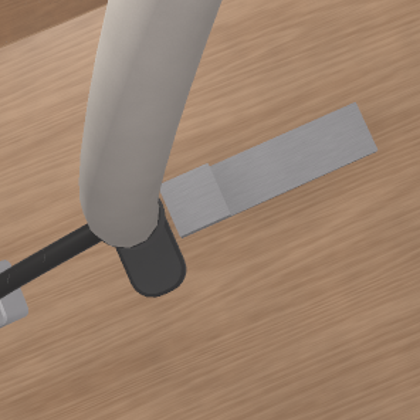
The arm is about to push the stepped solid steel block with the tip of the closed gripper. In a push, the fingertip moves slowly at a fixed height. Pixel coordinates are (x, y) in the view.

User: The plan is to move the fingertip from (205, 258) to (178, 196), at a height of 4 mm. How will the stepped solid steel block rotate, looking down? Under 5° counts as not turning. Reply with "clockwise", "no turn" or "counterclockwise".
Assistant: clockwise
